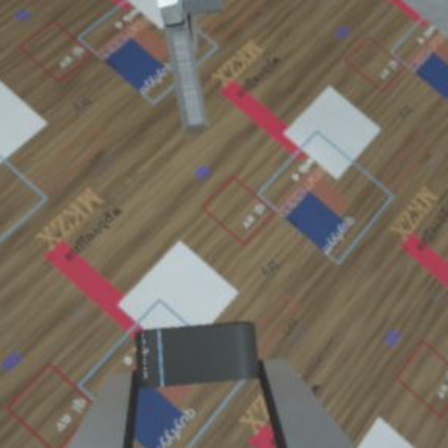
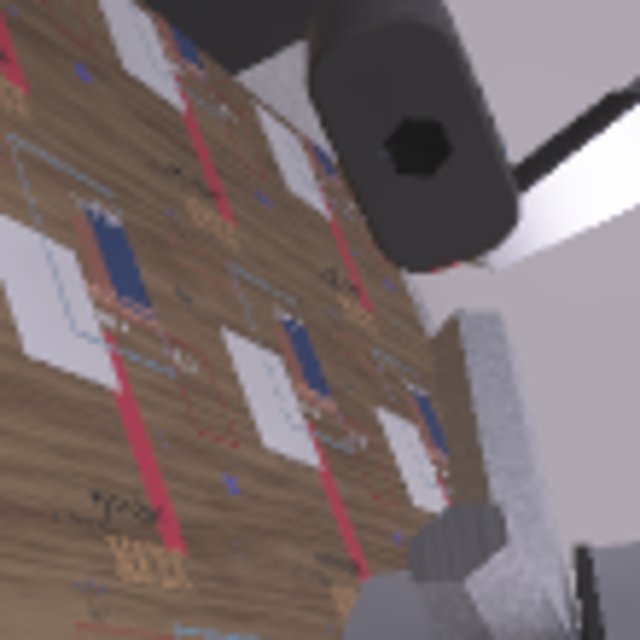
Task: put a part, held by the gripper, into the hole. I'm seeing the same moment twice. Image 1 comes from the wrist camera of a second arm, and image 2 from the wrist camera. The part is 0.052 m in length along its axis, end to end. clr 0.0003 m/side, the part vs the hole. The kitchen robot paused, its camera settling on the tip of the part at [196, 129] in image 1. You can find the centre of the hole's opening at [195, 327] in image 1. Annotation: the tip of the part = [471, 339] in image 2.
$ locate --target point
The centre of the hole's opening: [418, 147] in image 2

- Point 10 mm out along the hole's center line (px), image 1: [192, 294]
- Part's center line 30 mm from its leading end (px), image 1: [180, 49]
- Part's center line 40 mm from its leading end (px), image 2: [528, 629]
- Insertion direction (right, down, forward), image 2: [-0.15, -0.39, 0.91]
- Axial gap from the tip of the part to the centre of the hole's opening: 62.4 mm
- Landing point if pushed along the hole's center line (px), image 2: [422, 106]
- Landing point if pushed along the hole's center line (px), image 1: [212, 325]
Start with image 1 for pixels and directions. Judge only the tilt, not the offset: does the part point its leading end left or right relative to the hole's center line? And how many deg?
Right, 5°
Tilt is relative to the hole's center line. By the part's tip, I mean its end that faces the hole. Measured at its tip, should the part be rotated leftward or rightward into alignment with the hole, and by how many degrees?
Leftward, 5°
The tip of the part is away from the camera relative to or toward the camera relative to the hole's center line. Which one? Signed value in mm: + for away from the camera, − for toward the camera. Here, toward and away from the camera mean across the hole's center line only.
-2.5
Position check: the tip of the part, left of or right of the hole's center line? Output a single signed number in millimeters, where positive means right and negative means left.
5.1
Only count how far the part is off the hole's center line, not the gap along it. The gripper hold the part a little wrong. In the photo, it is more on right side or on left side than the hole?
Right side
